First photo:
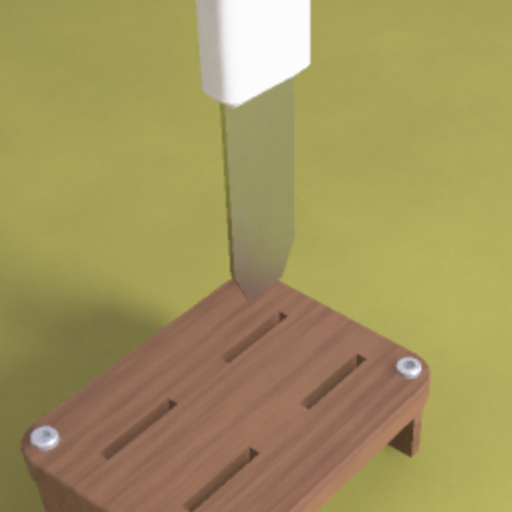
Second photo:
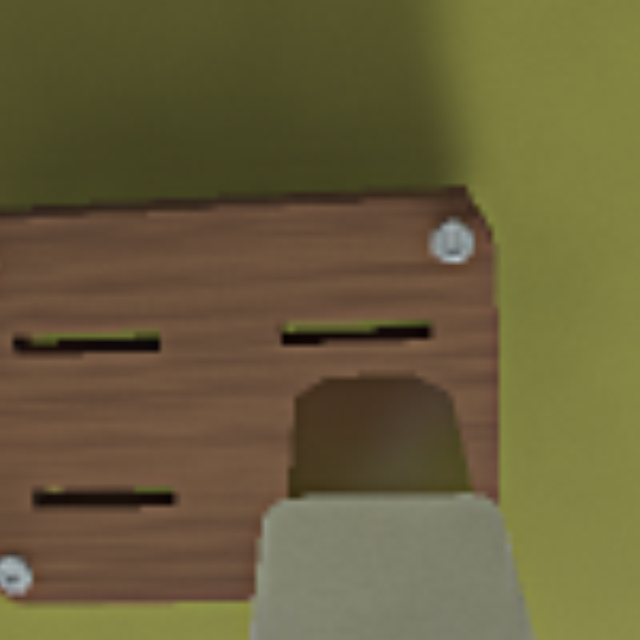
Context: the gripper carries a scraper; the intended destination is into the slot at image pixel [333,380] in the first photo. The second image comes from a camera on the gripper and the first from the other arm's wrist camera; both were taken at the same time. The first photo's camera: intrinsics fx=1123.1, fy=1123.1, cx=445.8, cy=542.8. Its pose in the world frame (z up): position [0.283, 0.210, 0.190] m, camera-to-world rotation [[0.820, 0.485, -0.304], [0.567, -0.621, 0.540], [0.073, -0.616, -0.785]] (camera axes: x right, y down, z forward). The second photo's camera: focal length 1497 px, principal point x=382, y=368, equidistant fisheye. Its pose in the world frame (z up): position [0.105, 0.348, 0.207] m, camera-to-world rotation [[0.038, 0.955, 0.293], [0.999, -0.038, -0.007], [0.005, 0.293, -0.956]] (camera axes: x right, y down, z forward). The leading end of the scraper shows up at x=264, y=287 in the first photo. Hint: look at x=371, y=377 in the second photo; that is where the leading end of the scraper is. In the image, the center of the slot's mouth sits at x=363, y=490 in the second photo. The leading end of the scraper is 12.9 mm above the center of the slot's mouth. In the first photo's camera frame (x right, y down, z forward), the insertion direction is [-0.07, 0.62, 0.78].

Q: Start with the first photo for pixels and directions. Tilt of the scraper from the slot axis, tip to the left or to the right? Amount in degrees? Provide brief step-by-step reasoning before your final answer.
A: Tip at x=264, y=287
50 mm back along its center line: x=256, y=52
If it were straight, that would be at x=248, y=53
The difference has a component of 7.9 px to the right
At about 5.98 px/mm, that's 7.9 / 5.98 = 1.3 mm
Its rear end leans asin(1.3 / 50) = 1° that way, so its tip points to the left
Answer: 1° left

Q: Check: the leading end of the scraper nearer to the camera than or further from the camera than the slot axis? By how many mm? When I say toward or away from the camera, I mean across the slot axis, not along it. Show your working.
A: The first photo: tip at x=264, y=287, slot at x=333, y=380
The second photo: tip at x=371, y=377, slot at x=363, y=490
Let g be the gap along the axis, d the offset away from the first photo's camera, and s the offset to the right in the first photo
s ≈ -13.4 mm
In the first photo it looks 18.6 mm out along the axis: 0.72 g + 0.69 d + 0.03 s = 18.6
In the second photo it looks -13.2 mm out along the axis: 0.37 g - 0.65 d + 0.67 s = -13.2
Solving: g = 13.0 mm, d = 13.9 mm
Answer: 13.9 mm further

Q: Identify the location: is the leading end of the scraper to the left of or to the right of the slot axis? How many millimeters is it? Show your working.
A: Tip at x=264, y=287, slot at x=333, y=380
Gap along the axis ≈ 12.9 mm
Pushed straight in, it lands at x=267, y=335
Its miss has a component of 64.1 px to the left
Scale that way ≈ 4.8 px/mm
Offset = 64.1 / 4.8 = 13.4 mm
Answer: 13.4 mm left

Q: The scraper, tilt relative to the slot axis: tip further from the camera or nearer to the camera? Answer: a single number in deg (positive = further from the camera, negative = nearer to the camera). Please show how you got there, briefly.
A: Tip at x=264, y=287
50 mm back along its center line: x=256, y=52
If it were straight, that would be at x=248, y=53
The difference has a component of 1.3 px further from the camera
At about 3.08 px/mm, that's 1.3 / 3.08 = 0.4 mm
Its rear end leans asin(0.4 / 50) = 0° that way
Answer: 0

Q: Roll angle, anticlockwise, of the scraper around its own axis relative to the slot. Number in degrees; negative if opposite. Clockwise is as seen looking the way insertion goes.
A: -2

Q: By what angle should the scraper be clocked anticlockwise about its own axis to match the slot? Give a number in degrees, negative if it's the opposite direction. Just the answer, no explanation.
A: 2
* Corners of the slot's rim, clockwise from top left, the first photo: x=298, y=403, x=356, y=353, x=367, y=358, x=309, y=409
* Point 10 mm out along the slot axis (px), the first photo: x=333, y=344
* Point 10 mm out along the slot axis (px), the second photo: x=362, y=520
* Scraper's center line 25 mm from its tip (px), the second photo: x=377, y=454
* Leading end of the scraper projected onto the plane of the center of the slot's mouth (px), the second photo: x=372, y=347

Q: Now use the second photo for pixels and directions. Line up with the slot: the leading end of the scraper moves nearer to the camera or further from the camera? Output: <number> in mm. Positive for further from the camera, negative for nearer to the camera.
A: 19.4
